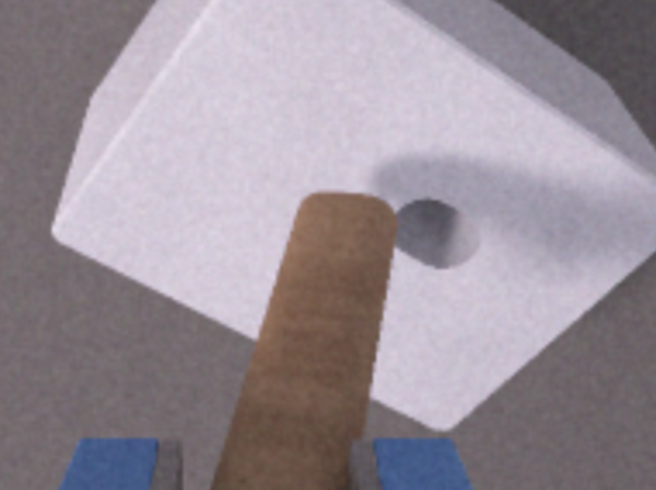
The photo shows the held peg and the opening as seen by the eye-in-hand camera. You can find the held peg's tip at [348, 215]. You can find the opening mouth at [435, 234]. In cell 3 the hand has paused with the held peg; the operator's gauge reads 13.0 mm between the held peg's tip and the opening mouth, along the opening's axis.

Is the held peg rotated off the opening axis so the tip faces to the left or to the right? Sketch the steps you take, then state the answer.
Tip at [348, 215]
30 mm back along its center line: [313, 361]
If it were straight, that would be at [370, 356]
The difference has a component of 57.3 px to the left
At about 7.98 px/mm, that's 57.3 / 7.98 = 7.2 mm
Its back end leans asin(7.2 / 30) = 14° that way, so its tip points to the right
So: right

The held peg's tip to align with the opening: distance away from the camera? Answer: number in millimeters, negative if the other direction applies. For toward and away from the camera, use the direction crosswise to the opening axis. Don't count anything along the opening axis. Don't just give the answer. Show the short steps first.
Tip at [348, 215], opening at [435, 234]
Gap along the axis ≈ 13.0 mm
Pushed straight in, it lands at [340, 168]
Its miss has a component of 84.8 px nearer to the camera
Scale that way ≈ 4.83 px/mm
Offset = 84.8 / 4.83 = 17.6 mm
So: +17.6

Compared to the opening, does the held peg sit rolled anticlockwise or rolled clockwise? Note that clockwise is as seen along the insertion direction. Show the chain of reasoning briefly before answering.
Across its tip, its midline runs from [305, 210] to [391, 219]
Matched to the opening, that would run from [314, 191] to [381, 238]
So it's rolled about 37° anticlockwise
So: anticlockwise
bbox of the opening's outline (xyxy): [388, 199, 481, 268]
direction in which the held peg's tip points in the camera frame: [0.22, -0.56, 0.80]
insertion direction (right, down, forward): [-0.02, -0.53, 0.85]
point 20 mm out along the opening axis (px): [457, 313]
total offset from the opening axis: 21.8 mm
